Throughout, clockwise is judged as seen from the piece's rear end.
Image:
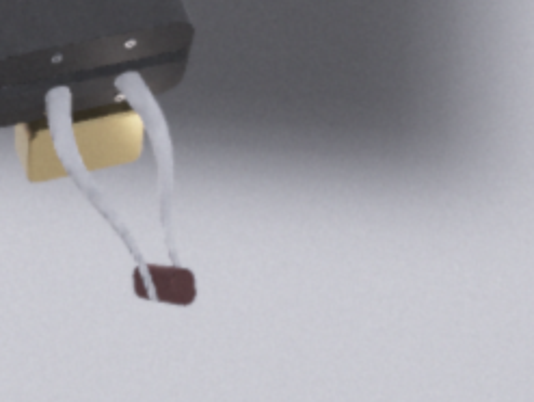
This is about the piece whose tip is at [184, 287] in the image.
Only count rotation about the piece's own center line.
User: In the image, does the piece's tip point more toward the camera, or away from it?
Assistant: Toward

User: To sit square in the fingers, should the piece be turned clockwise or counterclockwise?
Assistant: Clockwise
